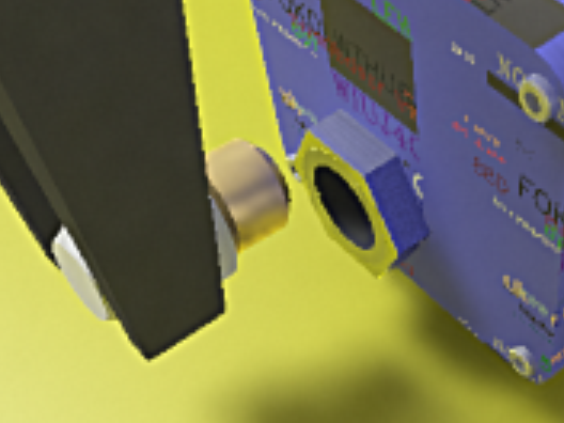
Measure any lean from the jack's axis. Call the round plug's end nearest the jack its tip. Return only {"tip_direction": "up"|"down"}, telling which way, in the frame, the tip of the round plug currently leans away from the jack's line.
{"tip_direction": "down"}
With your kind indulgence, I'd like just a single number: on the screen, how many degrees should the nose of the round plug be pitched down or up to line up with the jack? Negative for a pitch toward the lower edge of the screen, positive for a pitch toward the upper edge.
+3°
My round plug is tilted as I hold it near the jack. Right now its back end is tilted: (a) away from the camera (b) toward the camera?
b
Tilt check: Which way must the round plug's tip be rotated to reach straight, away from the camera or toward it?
The tip must be rotated 4° toward the camera.
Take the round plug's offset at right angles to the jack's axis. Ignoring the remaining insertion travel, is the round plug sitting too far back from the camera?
Yes.
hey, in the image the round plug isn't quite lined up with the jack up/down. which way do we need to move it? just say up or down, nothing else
down
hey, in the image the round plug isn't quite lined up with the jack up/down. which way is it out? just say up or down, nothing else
up
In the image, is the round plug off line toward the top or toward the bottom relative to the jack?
Toward the top
